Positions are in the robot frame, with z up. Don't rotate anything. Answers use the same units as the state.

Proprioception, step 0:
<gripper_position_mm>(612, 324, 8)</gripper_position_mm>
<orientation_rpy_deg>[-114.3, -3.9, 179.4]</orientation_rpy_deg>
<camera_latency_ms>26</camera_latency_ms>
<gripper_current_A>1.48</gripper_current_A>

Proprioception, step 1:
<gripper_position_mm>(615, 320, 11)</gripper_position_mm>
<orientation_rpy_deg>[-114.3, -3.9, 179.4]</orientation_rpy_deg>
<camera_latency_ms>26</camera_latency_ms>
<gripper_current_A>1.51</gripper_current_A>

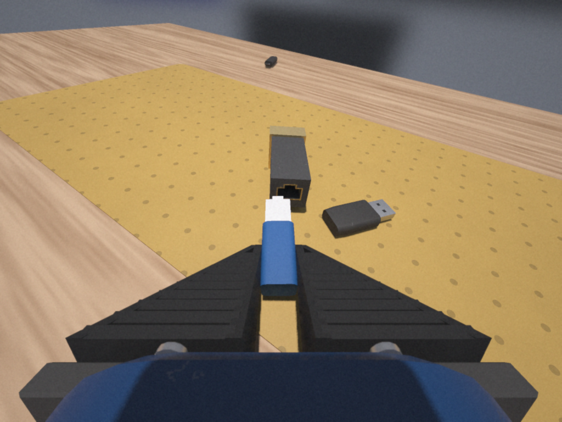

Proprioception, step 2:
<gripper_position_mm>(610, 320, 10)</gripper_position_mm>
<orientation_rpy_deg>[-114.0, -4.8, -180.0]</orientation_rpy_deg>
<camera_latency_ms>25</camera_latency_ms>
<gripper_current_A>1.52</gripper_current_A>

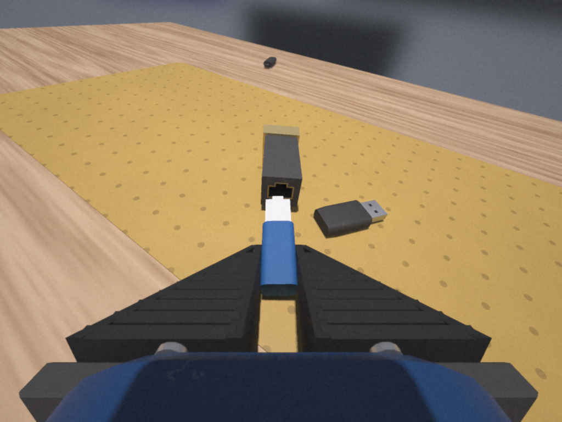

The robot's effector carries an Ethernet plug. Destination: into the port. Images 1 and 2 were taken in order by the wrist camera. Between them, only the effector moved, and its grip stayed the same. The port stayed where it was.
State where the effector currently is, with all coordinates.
(610, 320, 10)

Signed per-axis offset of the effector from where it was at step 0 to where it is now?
(-2, -4, 2)

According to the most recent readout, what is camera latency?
25 ms
